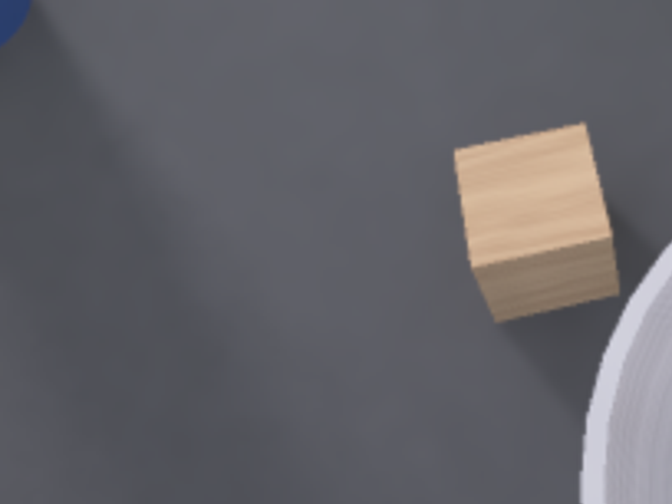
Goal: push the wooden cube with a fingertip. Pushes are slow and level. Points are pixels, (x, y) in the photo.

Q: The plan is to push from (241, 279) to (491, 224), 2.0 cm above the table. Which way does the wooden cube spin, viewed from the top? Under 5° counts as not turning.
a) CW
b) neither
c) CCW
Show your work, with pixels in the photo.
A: In the photo, it goes mostly right.
The center of mass is at (539, 224). Projected to the push's height, it's at (536, 212).
The push's line passes through the center of mass.
Pushing right, through the center of mass, slides it with almost no turn.
Answer: b
